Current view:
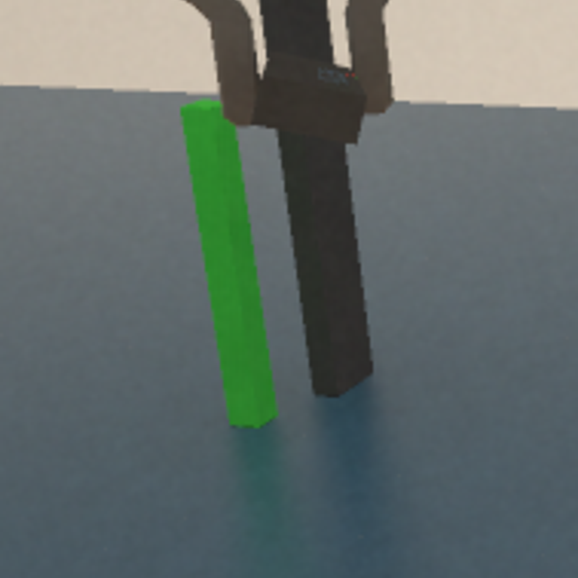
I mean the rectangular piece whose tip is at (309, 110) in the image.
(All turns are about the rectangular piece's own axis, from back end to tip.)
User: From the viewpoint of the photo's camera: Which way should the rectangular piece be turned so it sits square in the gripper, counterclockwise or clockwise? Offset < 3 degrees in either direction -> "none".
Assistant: Counterclockwise

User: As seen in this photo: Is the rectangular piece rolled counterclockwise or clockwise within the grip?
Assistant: Clockwise

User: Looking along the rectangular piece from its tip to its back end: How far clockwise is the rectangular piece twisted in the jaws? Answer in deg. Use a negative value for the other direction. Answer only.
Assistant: 18
